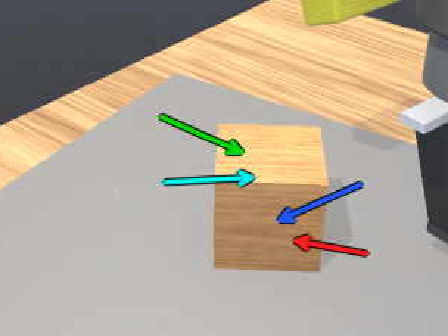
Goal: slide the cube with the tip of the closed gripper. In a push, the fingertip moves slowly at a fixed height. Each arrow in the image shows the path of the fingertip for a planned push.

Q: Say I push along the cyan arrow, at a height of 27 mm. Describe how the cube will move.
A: It slides, and turns clockwise by about 40° (seen from above).
